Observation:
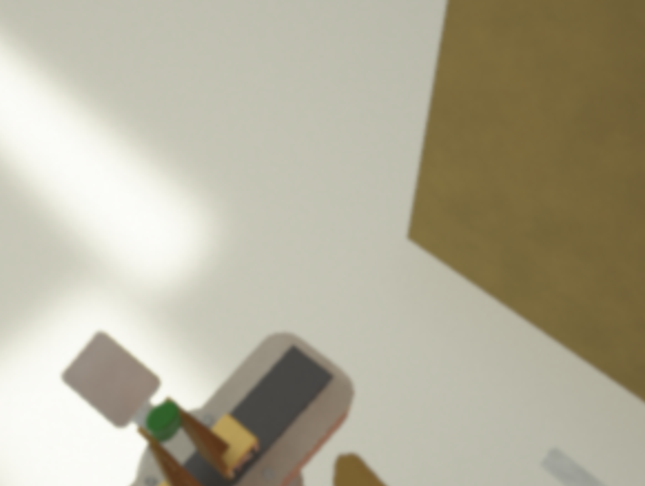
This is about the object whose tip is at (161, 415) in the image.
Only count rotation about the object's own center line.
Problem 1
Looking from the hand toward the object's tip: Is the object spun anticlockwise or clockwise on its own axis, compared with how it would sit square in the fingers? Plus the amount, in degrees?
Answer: anticlockwise, 6 degrees
